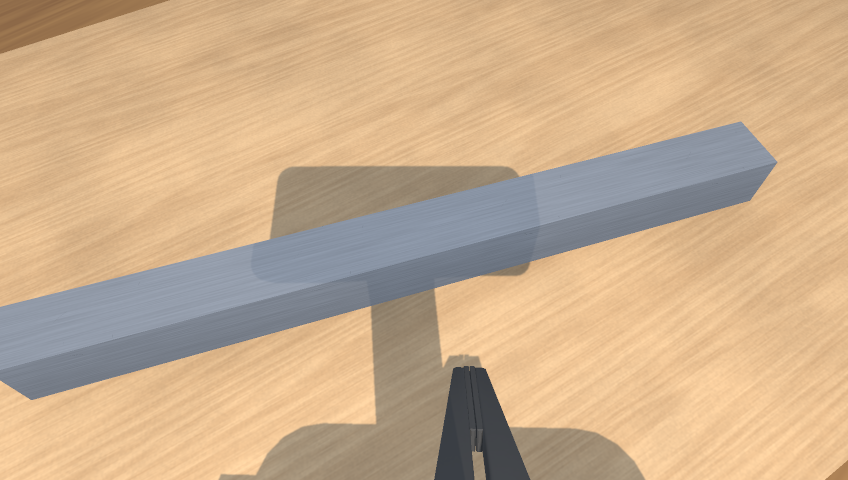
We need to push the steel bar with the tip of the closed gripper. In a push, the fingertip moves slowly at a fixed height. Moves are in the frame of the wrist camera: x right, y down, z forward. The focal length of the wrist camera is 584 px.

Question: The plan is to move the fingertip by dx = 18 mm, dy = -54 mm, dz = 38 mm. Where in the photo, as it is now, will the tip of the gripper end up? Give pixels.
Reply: (518, 163)

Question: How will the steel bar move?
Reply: It slides, and turns counterclockwise by about 15° (seen from above).
